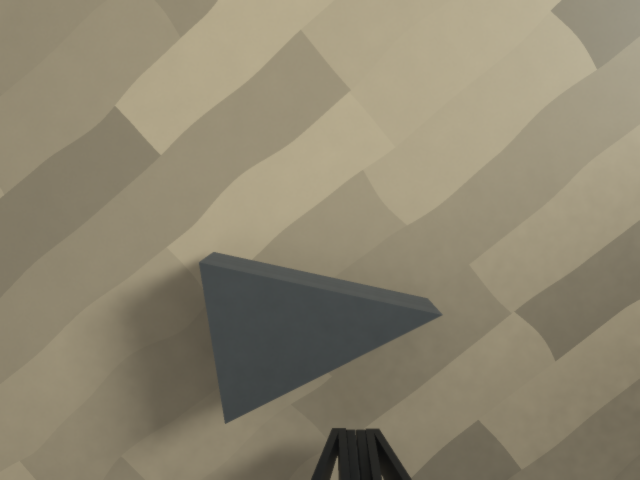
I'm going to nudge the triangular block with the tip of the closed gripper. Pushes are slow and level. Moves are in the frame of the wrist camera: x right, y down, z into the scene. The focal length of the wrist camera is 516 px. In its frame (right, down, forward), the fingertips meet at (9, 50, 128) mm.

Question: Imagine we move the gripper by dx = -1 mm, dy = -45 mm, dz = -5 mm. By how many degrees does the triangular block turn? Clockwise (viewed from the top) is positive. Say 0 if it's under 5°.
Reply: -46

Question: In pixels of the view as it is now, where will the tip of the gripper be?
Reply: (353, 259)

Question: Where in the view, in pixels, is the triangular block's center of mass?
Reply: (290, 324)
